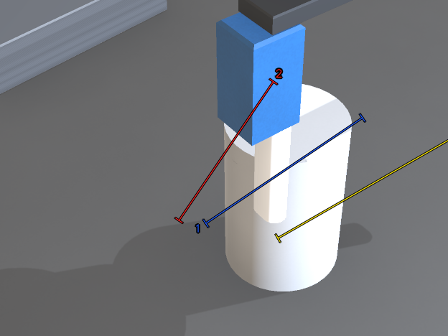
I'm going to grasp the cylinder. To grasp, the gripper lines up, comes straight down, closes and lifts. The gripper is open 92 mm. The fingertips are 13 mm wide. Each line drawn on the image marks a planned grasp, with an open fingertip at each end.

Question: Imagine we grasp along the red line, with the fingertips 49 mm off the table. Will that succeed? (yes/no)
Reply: no
